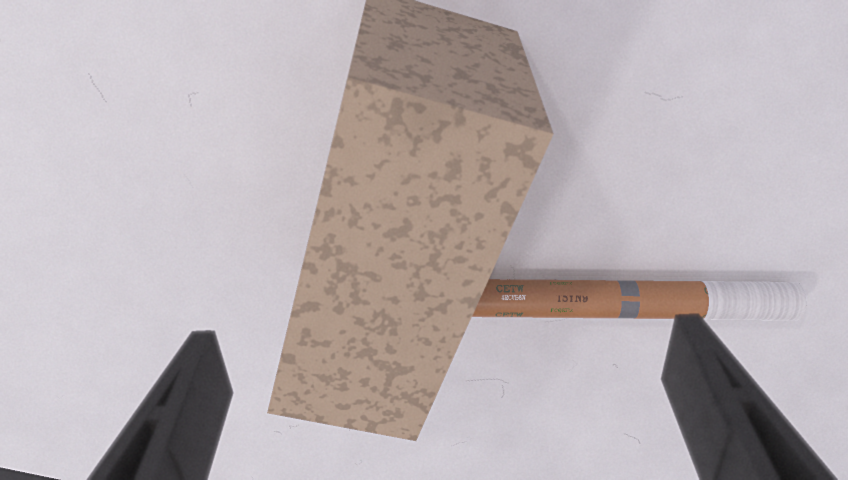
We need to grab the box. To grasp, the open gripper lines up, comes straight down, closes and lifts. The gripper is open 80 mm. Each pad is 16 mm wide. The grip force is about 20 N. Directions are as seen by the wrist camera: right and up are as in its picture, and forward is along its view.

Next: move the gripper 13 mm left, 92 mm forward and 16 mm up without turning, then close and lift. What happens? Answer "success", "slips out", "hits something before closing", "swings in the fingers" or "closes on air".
success

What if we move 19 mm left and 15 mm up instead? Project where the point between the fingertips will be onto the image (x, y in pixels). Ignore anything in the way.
[339, 273]

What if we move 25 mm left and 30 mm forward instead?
[328, 332]

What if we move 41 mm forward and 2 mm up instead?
[439, 318]

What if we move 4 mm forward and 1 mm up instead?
[443, 344]
